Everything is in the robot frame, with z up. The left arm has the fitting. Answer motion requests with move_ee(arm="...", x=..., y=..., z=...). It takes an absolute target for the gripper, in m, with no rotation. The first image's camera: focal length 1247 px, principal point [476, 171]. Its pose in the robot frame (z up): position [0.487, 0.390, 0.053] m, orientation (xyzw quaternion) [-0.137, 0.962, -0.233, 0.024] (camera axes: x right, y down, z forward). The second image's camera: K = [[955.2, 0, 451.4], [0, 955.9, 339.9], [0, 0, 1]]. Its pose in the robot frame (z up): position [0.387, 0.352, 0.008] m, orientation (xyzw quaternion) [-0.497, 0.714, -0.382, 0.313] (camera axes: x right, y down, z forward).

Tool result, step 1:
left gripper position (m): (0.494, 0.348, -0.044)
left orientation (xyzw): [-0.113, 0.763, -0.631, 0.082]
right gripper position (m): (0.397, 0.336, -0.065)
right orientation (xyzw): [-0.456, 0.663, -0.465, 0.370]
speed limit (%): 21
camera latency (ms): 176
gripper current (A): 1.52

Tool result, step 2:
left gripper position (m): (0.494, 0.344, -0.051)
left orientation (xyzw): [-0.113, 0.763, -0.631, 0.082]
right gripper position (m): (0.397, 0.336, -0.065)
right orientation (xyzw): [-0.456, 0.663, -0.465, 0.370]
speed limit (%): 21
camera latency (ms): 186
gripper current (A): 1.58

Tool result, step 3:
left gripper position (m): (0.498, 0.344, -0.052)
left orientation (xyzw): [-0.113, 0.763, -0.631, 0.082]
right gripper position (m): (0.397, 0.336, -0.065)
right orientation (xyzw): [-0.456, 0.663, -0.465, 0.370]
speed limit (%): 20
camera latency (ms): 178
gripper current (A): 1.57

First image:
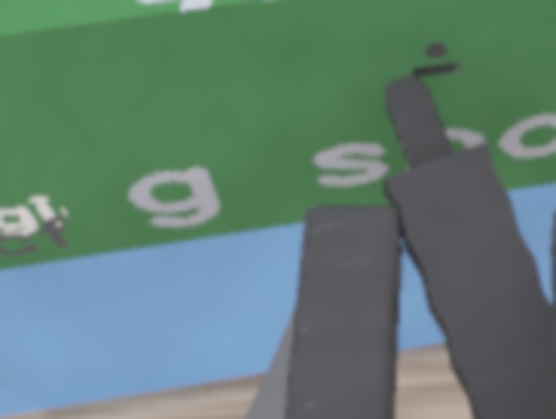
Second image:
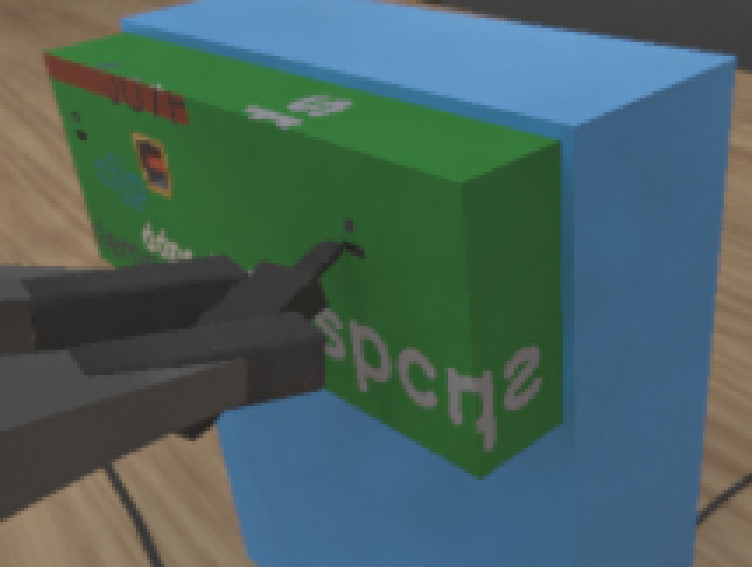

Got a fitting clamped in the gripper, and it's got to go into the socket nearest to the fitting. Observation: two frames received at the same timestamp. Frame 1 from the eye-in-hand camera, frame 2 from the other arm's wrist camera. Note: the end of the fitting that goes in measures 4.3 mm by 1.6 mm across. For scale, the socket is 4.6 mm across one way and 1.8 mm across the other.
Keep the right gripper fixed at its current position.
move_ee(arm="right", x=0.397, y=0.336, z=-0.065)
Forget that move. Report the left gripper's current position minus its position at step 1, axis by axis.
(0.004, -0.004, -0.008)
